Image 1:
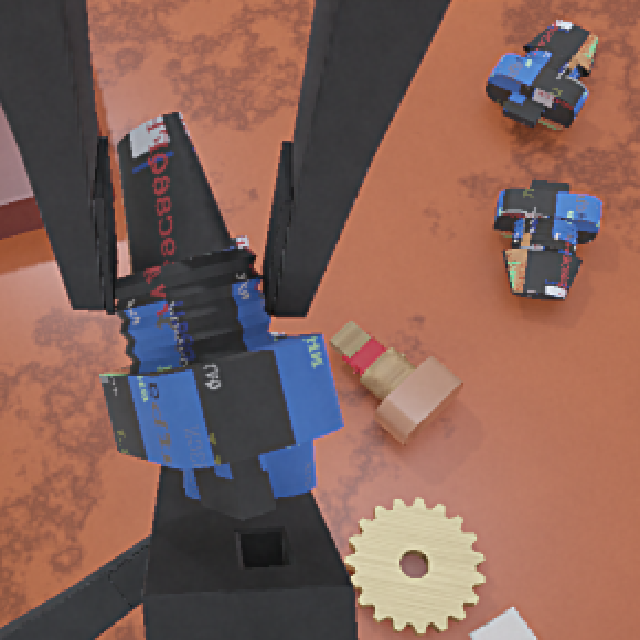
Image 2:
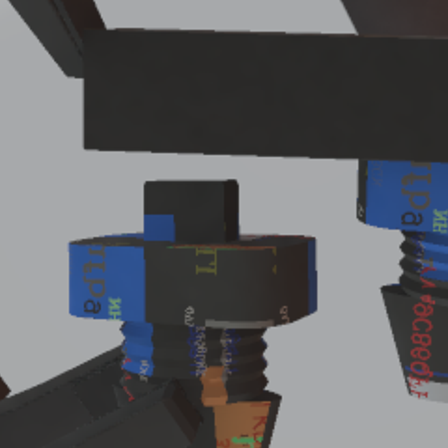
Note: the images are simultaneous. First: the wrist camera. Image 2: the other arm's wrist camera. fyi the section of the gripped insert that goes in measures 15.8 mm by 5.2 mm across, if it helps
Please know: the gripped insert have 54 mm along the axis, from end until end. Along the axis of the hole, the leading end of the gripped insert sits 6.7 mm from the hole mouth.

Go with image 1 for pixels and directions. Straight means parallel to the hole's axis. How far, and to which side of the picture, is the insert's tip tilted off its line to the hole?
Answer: 9° to the right

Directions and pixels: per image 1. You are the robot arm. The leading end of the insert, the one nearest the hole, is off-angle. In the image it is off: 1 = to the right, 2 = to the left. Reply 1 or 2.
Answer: 1

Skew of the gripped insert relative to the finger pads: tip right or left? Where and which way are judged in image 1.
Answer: right

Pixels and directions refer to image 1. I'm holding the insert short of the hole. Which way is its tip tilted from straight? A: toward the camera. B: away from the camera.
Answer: A

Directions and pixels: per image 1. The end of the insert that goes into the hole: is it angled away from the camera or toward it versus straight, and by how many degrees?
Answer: Toward the camera, 3°

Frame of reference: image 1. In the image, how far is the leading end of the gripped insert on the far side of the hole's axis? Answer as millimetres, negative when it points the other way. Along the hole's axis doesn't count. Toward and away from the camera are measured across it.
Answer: -3.2

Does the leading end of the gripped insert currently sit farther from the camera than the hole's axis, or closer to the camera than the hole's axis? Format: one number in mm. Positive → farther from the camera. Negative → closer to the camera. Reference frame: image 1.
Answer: -3.2

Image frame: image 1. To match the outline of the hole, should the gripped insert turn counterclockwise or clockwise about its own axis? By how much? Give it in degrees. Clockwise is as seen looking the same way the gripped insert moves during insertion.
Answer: 20 degrees clockwise

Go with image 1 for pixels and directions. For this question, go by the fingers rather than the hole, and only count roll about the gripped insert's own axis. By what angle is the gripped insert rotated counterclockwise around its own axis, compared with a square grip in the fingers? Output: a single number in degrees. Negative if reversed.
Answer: 20
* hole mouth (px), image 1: (263, 546)
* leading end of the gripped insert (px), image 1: (237, 508)
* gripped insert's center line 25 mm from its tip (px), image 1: (196, 335)
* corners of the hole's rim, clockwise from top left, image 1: (238, 530), (280, 527), (291, 563), (244, 566)
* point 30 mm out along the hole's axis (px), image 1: (246, 340)
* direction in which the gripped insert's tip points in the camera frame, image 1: [0.23, 0.97, 0.03]
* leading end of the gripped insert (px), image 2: (190, 180)
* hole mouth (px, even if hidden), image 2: (211, 139)
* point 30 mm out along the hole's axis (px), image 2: (209, 306)
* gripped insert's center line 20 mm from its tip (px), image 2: (192, 298)
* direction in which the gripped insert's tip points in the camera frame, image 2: [-0.02, -1.00, 0.05]
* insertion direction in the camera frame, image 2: [0.03, -0.99, -0.11]
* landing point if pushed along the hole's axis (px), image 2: (191, 141)
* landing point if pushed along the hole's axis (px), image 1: (241, 554)

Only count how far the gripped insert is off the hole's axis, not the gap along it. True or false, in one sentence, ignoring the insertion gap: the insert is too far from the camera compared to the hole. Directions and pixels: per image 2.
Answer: False, it is not too far from the camera.

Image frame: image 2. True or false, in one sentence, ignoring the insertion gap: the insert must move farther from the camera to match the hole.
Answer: True, it must move farther from the camera.
